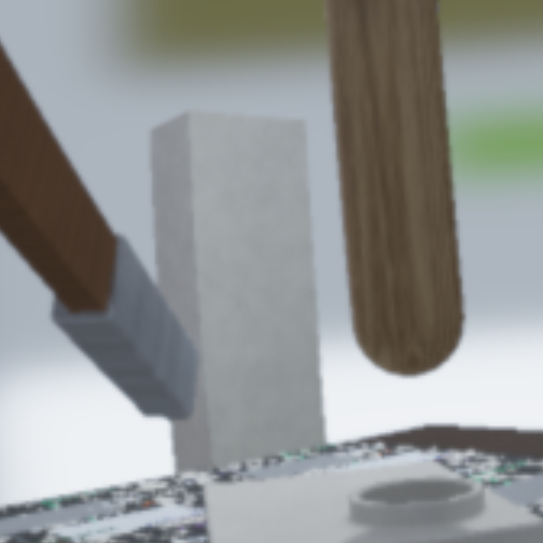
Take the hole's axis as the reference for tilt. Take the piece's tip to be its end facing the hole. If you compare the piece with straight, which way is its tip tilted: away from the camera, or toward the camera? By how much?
Away from the camera, 3 degrees
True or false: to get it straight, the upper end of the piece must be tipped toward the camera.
False
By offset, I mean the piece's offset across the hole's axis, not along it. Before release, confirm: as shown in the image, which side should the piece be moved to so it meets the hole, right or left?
Left
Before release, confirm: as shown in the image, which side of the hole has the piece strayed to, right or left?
Right
